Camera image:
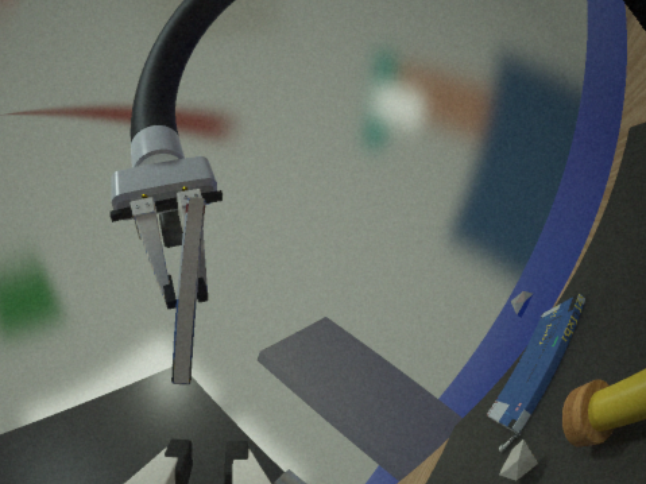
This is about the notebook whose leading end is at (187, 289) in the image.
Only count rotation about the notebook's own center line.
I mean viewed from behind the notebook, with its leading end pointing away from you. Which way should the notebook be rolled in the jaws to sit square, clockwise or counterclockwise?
clockwise
